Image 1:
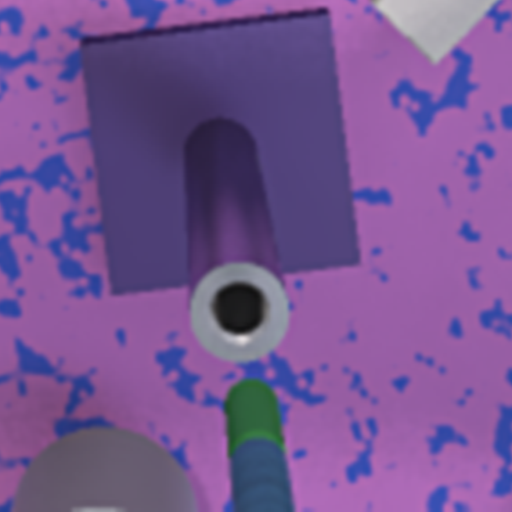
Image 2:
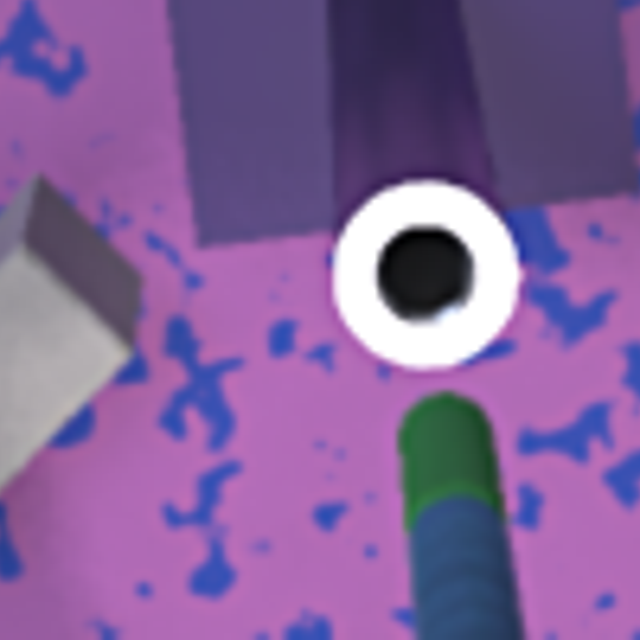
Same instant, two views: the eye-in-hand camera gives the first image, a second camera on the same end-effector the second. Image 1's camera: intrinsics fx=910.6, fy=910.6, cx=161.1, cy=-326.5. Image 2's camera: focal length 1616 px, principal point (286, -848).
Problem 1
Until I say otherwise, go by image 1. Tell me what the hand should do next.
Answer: It's lined up and straight, so guide it straight in.
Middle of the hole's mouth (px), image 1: (239, 312)
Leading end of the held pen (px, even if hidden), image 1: (250, 399)
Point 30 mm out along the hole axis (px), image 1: (262, 497)
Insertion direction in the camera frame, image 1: [0.00, 0.00, 1.00]
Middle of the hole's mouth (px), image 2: (425, 275)
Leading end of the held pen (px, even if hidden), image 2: (444, 429)
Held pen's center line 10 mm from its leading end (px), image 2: (459, 547)
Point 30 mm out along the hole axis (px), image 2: (466, 600)
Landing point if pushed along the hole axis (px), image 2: (425, 275)
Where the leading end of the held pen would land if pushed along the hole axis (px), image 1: (239, 312)
